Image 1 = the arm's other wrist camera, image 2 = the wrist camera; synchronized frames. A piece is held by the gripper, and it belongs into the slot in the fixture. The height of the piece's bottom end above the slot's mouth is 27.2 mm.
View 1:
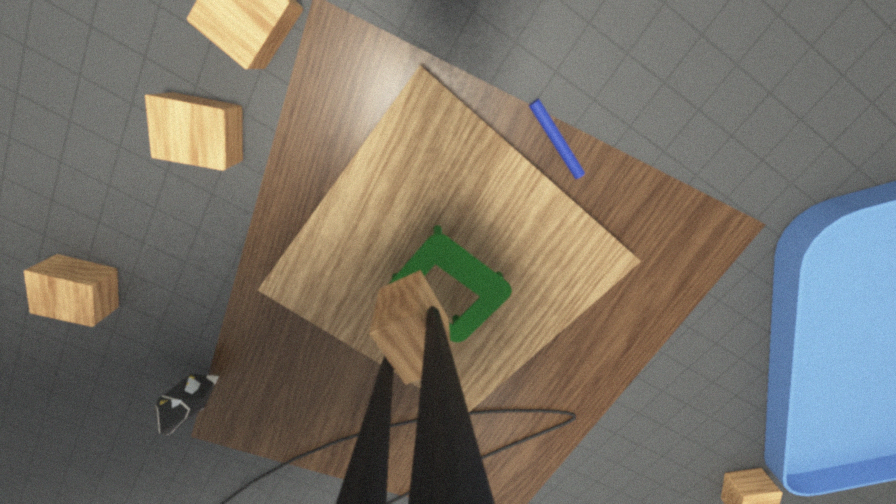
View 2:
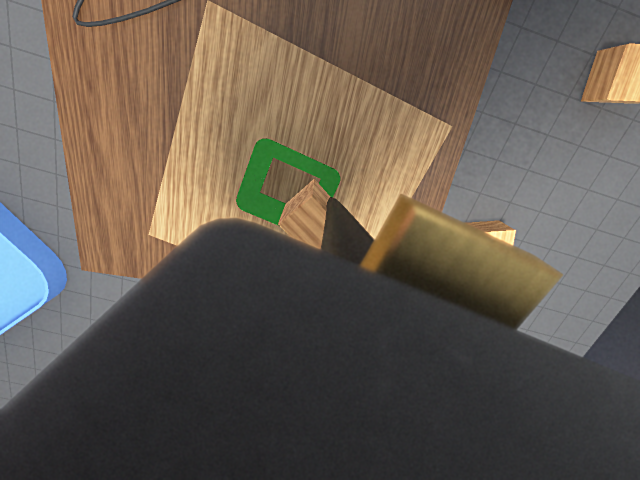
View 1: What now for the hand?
Turn the piece 24° counterclockwise, as seen from its rear end. Move the piece 15.6 mm right and 12.8 mm away from the camera. Then push it straight in.
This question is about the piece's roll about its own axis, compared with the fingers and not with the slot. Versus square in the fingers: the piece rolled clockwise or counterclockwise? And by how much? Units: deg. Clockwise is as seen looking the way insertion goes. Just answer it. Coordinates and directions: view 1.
24° clockwise
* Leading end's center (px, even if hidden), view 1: (414,302)
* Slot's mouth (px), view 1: (444,296)
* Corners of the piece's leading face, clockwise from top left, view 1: (381,288), (419,271), (446,316), (409,332)
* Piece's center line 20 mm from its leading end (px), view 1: (413,326)
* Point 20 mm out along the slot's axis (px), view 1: (445,316)
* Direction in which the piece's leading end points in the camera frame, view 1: [-0.01, -0.42, 0.91]
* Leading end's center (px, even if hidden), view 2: (317,210)
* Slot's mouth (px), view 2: (289,186)
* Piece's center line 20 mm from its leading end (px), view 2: (317,221)
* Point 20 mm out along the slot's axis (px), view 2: (286,193)
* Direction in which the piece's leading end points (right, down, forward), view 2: [0.00, -0.38, 0.92]
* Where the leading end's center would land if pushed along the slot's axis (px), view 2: (317,198)
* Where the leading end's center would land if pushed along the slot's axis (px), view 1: (416,276)
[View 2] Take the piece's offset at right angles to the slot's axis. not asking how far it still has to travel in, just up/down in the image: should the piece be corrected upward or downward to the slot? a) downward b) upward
b
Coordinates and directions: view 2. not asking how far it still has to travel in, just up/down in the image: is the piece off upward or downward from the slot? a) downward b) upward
a
